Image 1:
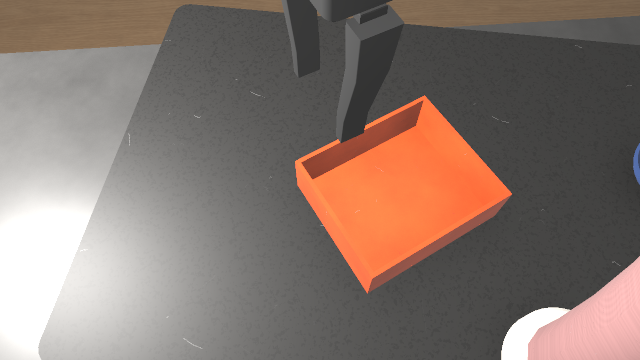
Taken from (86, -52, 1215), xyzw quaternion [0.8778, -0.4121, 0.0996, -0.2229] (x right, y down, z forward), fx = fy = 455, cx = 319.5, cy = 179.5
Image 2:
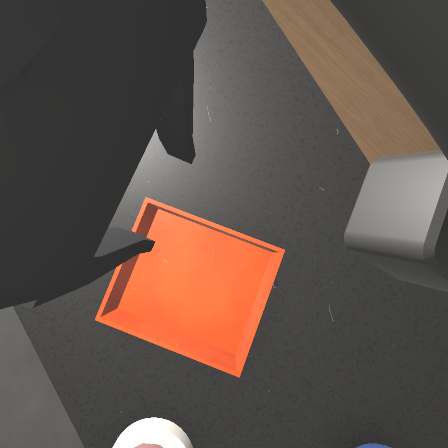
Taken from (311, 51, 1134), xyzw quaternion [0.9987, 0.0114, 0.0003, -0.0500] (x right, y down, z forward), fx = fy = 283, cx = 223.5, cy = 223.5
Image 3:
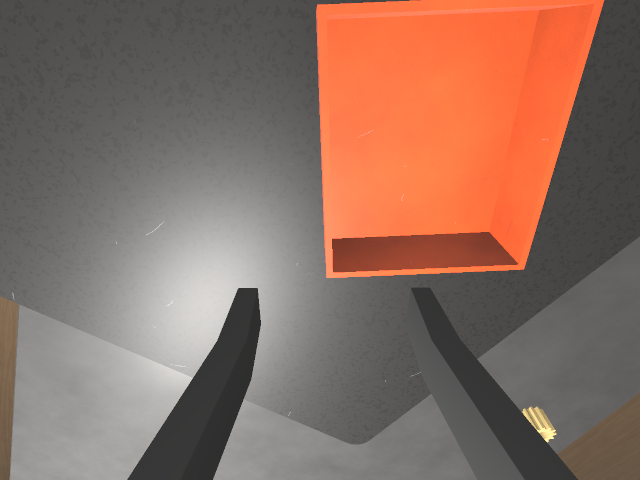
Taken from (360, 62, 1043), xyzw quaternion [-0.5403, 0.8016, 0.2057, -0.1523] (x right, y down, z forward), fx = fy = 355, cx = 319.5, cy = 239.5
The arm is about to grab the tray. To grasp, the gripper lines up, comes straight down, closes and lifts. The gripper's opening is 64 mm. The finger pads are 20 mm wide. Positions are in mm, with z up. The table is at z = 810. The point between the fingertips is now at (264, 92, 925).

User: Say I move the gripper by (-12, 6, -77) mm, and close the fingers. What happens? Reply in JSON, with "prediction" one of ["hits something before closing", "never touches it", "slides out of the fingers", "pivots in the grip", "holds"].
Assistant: {"prediction": "holds"}
